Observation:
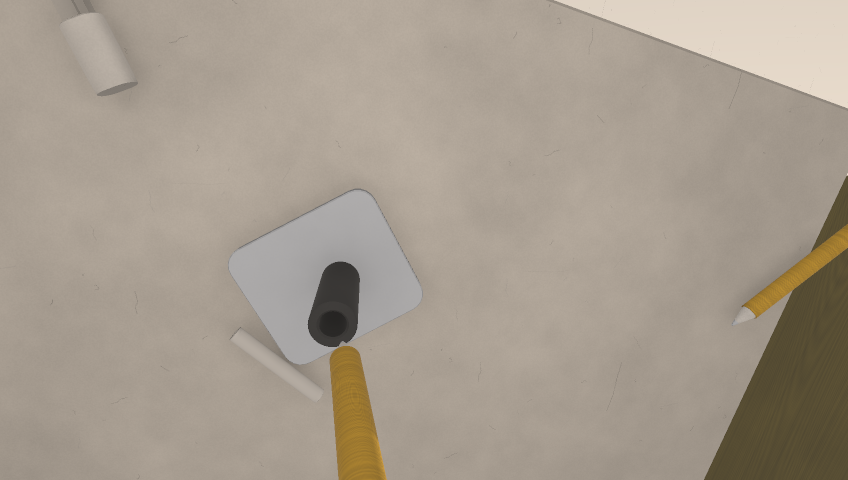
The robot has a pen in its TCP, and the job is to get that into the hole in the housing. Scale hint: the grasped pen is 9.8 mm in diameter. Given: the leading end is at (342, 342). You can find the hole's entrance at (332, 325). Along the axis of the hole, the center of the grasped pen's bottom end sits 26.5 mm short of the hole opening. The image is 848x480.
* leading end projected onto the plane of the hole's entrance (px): (346, 312)
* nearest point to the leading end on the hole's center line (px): (327, 356)
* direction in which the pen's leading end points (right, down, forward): [-0.23, -0.23, 0.95]
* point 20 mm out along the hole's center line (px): (328, 348)

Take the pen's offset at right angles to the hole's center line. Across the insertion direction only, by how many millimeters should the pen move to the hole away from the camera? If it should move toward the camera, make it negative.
+6.0 mm

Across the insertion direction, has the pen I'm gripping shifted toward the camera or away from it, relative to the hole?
It has shifted toward the camera.

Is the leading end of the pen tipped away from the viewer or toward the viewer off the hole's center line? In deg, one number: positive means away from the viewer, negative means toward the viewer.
1

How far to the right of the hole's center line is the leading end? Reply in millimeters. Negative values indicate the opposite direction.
4.5

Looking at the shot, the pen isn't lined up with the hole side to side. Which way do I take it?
Left
